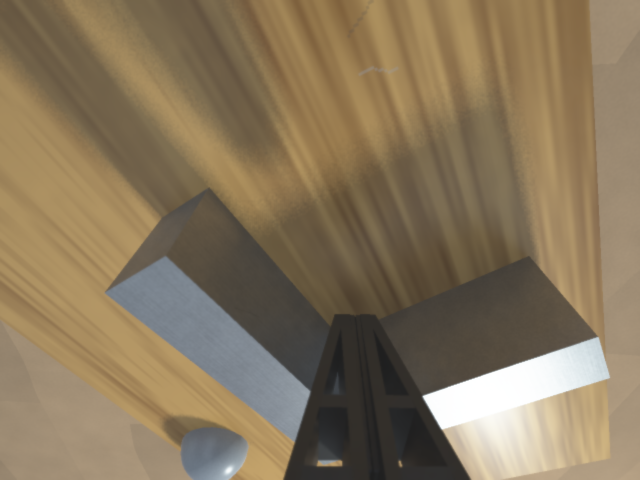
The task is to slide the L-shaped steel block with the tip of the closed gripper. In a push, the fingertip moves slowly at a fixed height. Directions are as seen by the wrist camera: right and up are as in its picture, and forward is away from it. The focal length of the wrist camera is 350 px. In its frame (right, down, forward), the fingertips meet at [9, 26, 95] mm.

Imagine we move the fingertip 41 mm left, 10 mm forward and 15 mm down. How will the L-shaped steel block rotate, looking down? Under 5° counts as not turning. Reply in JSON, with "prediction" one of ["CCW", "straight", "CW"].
{"prediction": "CCW"}
